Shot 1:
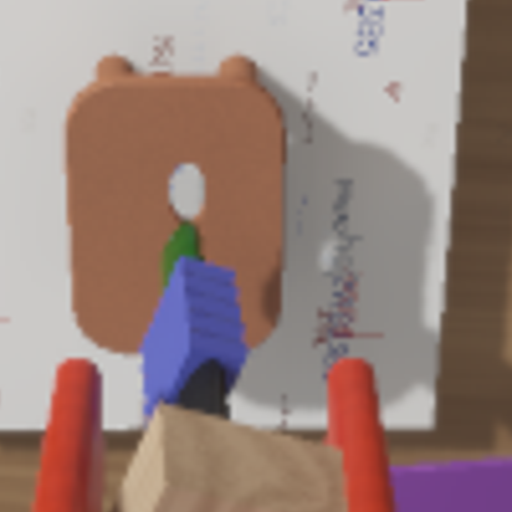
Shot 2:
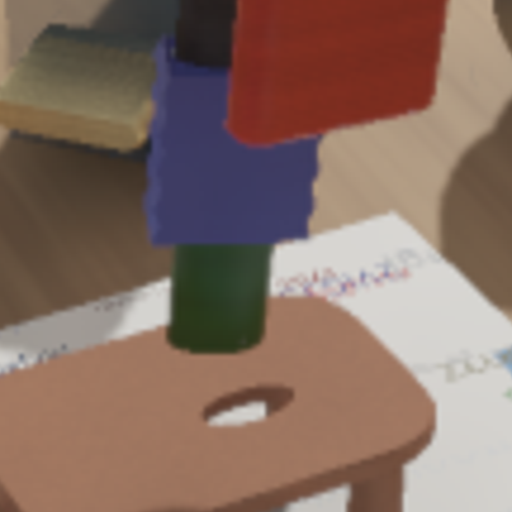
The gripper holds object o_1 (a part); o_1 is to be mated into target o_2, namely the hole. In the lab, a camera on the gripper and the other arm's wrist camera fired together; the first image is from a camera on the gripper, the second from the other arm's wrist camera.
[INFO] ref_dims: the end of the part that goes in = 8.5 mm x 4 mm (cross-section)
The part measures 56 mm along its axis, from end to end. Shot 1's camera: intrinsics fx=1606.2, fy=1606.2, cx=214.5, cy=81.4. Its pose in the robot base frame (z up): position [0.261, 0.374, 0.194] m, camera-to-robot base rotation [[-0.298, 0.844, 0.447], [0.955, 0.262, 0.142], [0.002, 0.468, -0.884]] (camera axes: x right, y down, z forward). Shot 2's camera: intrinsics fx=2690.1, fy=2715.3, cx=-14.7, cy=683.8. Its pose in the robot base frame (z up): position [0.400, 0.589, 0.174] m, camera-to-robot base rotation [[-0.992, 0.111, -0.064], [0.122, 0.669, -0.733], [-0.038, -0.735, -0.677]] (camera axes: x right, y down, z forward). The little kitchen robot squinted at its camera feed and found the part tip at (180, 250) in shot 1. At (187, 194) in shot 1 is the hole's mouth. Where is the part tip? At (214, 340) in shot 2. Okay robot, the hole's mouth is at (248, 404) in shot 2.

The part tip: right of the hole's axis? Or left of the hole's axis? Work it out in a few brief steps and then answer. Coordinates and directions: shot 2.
Tip at (214, 340), hole at (248, 404)
Gap along the axis ≈ 7.3 mm
Pushed straight in, it lands at (213, 409)
Its miss has a component of 34.6 px left
Scale that way ≈ 11.43 px/mm
Offset = 34.6 / 11.43 = 3.0 mm
Final answer: left
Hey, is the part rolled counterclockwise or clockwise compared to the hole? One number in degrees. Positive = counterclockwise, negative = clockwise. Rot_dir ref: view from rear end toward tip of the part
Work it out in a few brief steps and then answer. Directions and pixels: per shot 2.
Across its tip, its midline runs from (169, 342) to (260, 339)
Matched to the hole, that would run from (173, 352) to (255, 329)
So it's rolled about 21° clockwise
Final answer: -21
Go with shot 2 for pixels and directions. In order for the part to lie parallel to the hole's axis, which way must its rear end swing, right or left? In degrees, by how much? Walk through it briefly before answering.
Tip at (214, 340)
10 mm back along its center line: (224, 245)
If it were straight, that would be at (217, 241)
The difference has a component of 7.3 px right
At about 12.04 px/mm, that's 7.3 / 12.04 = 0.6 mm
Its rear end leans asin(0.6 / 10) = 3° that way, so its tip points left
Final answer: left, 3°
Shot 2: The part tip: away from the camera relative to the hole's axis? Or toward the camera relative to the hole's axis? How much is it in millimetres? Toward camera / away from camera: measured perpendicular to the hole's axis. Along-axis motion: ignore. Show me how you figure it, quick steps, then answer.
Shot 2: tip at (214, 340), hole at (248, 404)
Shot 1: tip at (180, 250), hole at (187, 194)
Let g be the gap along the axis, d the offset away from shot 2's camera, and s the offset to the right in shot 2
s ≈ -3.0 mm
In shot 2 it looks 5.3 mm out along the axis: 0.8 g + 0.6 d = 5.3
In shot 1 it looks -0.7 mm across the axis (right is positive): -0.89 d + 0.46 s = -0.7
Solving: g = 7.2 mm, d = -0.8 mm
Final answer: toward, 0.8 mm
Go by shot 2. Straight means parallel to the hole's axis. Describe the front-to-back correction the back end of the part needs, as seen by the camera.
Leaning away from the camera
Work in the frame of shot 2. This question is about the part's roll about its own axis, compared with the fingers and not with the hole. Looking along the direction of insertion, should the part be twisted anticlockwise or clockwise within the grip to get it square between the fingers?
anticlockwise
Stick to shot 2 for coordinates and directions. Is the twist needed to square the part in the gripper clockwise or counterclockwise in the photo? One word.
counterclockwise
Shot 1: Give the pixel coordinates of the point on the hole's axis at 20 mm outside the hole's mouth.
(184, 292)
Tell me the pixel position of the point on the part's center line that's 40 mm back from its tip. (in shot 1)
(205, 477)
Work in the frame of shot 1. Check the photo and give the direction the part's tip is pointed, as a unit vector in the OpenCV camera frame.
[-0.08, -0.44, 0.89]
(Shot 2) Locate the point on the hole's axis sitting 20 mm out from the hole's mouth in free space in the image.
(254, 208)
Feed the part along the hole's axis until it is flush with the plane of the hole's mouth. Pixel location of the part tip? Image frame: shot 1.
(181, 216)
